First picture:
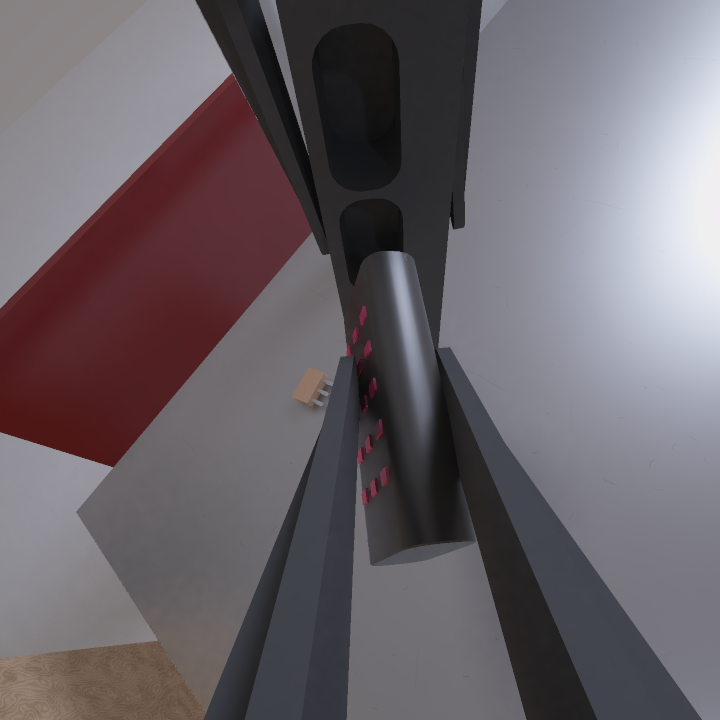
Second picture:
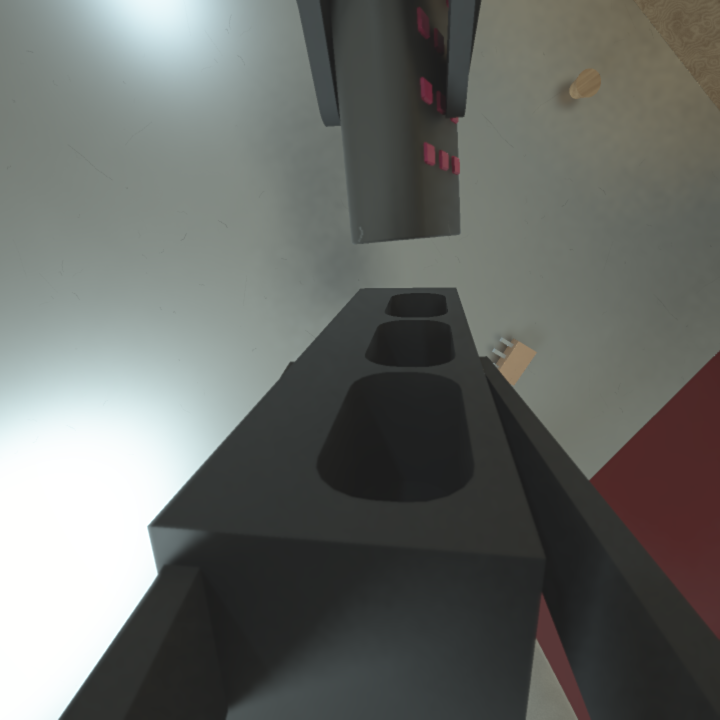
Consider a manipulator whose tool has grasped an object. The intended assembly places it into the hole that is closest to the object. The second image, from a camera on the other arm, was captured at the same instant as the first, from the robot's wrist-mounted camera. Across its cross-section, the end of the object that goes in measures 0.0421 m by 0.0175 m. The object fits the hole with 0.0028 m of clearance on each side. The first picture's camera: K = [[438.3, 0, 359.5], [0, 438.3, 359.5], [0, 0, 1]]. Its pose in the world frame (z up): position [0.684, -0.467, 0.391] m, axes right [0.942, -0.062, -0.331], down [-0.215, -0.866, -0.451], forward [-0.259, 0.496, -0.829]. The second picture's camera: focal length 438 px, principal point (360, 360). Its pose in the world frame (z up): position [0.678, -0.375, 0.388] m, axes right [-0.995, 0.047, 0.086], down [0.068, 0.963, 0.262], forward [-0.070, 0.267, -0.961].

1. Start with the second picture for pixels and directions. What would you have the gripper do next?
Tilt the object's tail end 3.6° to the right and 3.5° toward the viewer, pivoting on its tip. Turn it 18.0° anticlockwise, as seen from its tail end. Move the object 7 mm away from the viewer. Then slide it straight in.
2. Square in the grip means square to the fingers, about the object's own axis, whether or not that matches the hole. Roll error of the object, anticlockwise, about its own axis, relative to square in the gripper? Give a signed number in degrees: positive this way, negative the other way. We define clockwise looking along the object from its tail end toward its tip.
-18.1
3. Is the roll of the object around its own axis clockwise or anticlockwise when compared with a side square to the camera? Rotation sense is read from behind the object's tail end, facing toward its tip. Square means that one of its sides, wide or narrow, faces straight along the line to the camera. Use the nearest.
Clockwise
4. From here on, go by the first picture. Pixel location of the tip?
(376, 294)
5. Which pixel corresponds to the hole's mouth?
(373, 250)
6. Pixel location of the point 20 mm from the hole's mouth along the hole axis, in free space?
(376, 289)
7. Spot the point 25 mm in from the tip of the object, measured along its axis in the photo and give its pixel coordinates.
(386, 357)
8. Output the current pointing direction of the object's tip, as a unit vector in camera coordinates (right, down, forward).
[-0.11, -0.86, 0.49]
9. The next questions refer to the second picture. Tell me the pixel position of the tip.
(411, 239)
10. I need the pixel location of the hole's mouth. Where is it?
(411, 339)
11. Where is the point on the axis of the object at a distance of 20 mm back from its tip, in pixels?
(406, 153)
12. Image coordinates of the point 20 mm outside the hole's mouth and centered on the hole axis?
(412, 268)
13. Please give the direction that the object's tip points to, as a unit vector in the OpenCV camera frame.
[0.09, 0.96, 0.25]
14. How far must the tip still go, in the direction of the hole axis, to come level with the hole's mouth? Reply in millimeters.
28 mm
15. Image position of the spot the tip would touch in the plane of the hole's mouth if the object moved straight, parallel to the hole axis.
(411, 346)
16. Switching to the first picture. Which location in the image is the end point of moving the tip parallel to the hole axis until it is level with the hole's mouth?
(372, 237)
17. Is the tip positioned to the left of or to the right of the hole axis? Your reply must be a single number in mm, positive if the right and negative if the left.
0
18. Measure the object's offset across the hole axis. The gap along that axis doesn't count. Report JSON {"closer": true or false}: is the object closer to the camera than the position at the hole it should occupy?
{"closer": true}
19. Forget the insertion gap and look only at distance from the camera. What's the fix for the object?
Move it away from the camera.
